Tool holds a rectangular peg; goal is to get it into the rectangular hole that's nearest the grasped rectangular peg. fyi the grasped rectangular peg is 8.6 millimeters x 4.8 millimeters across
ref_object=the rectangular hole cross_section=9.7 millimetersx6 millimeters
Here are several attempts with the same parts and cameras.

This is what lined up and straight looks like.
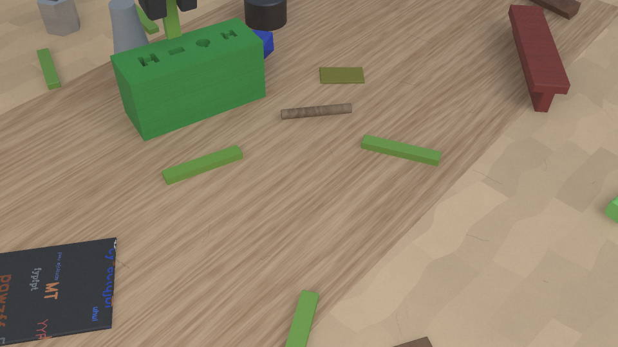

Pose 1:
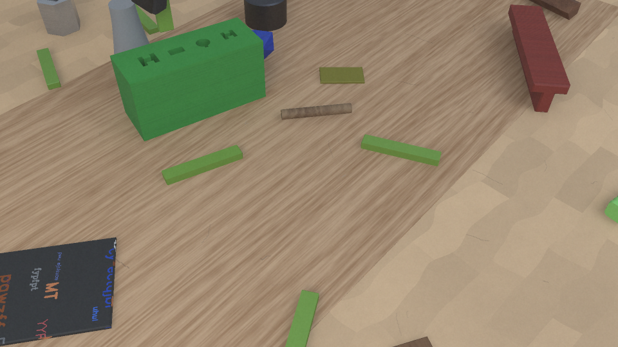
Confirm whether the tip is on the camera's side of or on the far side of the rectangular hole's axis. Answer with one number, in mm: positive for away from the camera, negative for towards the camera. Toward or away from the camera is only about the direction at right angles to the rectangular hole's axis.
-1.0

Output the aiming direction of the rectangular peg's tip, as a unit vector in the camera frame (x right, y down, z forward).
[-0.01, 0.71, 0.71]

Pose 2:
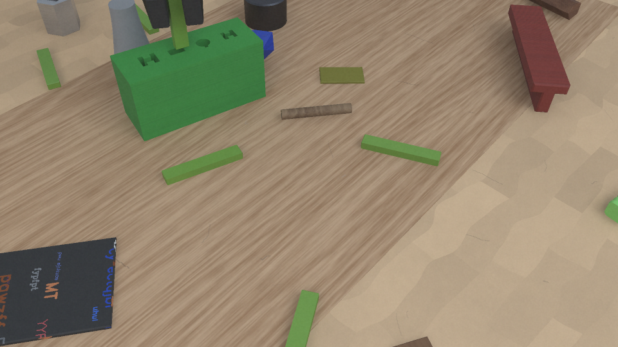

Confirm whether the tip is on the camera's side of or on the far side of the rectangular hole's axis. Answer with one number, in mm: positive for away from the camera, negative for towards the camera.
+0.9

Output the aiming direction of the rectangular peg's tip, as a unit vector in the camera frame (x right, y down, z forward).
[-0.03, 0.69, 0.73]

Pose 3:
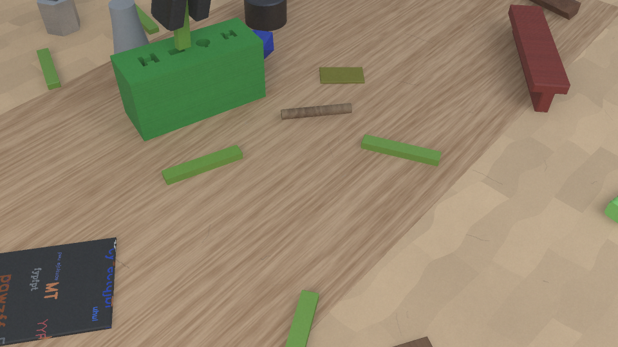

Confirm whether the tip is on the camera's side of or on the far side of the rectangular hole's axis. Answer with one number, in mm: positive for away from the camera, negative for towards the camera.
+1.7

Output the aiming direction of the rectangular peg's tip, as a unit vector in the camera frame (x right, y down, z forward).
[-0.06, 0.76, 0.65]

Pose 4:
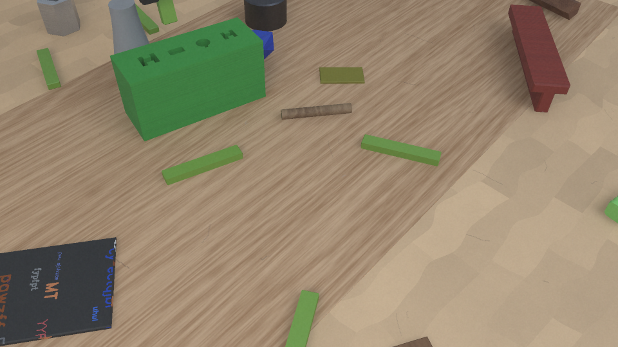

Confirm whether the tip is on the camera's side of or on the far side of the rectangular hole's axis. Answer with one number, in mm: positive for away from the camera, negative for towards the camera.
+2.7

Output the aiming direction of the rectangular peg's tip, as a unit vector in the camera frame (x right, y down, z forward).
[0.12, 0.81, 0.57]

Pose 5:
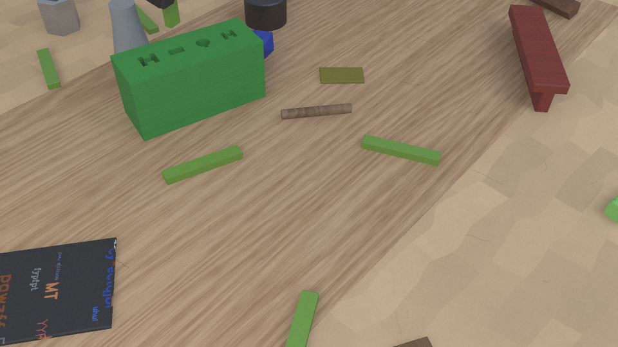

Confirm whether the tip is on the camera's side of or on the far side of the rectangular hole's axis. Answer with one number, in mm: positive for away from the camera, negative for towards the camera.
+2.0

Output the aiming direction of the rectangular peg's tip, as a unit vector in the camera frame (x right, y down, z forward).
[-0.01, 0.71, 0.71]
